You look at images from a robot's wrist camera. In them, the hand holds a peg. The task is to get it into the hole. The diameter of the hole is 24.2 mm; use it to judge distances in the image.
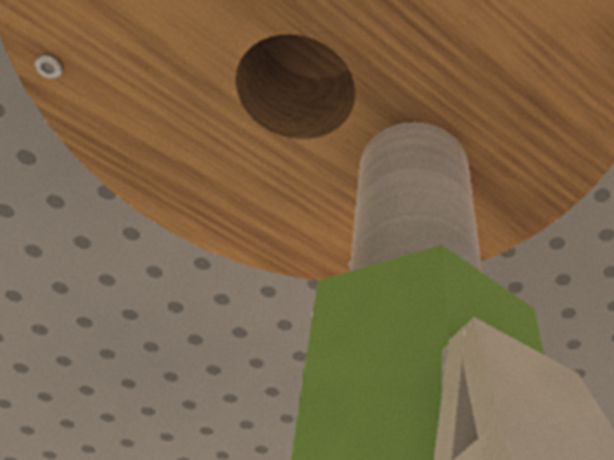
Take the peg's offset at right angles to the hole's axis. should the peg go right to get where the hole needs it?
no

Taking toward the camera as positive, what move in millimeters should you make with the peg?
13.3 mm

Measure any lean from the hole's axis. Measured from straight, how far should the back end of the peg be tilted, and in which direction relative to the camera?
4°, away from the camera

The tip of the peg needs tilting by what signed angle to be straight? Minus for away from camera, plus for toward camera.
+4°

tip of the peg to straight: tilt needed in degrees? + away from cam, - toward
-4°

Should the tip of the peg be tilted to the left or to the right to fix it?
The tip should be tilted to the right.

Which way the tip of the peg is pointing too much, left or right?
It points too much to the left.
